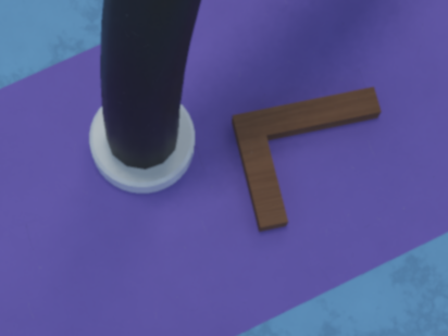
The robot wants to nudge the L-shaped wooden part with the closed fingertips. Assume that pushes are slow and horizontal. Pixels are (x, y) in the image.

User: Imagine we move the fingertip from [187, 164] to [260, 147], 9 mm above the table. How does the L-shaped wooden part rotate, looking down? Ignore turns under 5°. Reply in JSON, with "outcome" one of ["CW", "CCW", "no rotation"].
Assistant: {"outcome": "no rotation"}
